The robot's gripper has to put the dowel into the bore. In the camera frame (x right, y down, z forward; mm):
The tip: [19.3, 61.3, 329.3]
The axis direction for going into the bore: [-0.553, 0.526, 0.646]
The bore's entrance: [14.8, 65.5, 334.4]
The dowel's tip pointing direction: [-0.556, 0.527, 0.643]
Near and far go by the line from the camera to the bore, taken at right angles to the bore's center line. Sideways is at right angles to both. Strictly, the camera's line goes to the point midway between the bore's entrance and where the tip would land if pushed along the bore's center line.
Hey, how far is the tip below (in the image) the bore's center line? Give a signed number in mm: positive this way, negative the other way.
0
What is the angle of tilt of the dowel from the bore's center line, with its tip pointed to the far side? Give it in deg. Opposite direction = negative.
0
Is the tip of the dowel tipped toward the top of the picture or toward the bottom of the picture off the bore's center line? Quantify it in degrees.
0°
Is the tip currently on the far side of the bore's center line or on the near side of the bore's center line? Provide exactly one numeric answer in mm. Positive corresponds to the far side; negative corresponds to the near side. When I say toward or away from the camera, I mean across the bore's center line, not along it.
0
